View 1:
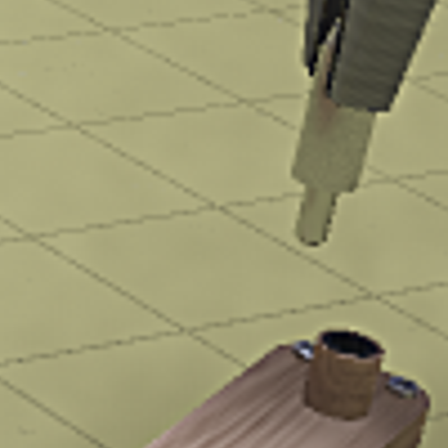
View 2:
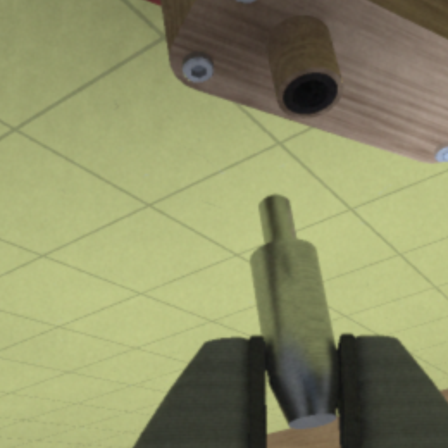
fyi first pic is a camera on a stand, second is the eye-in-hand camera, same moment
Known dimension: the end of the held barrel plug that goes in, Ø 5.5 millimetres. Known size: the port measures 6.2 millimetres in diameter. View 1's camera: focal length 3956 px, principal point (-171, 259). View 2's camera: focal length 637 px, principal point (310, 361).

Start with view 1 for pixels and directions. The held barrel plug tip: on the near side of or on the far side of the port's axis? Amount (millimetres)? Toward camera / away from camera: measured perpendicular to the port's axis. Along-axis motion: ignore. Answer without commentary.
Far side, 6.0 mm
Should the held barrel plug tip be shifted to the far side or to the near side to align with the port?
Near side
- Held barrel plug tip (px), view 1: (308, 240)
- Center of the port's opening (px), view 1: (350, 344)
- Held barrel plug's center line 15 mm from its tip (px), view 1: (329, 156)
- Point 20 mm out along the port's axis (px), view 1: (378, 234)
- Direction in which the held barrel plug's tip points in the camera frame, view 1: [-0.18, 0.91, 0.38]
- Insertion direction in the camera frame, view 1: [-0.17, 0.90, 0.40]
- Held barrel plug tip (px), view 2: (273, 200)
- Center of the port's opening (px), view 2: (310, 94)
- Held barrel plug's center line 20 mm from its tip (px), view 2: (292, 306)
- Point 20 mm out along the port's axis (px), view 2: (334, 195)
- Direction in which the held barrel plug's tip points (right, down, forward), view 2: [-0.17, -0.93, 0.34]
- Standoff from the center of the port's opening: 13.6 mm
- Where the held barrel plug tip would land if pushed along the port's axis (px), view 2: (260, 136)
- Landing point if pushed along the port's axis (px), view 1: (290, 314)
